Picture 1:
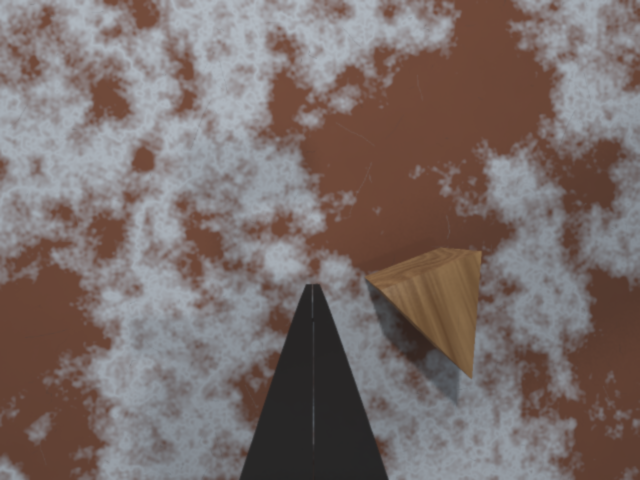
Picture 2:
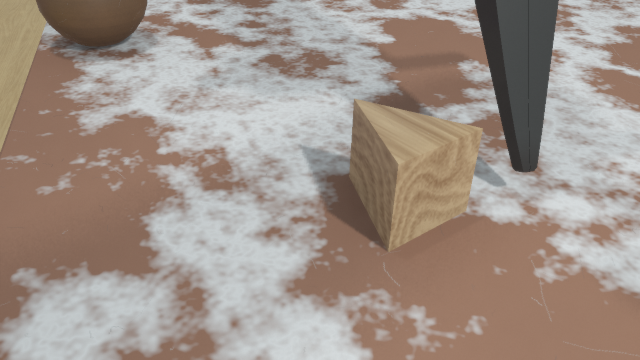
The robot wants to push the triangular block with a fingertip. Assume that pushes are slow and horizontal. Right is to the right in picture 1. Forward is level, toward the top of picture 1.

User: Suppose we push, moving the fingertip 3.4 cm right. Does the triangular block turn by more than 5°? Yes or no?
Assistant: Yes
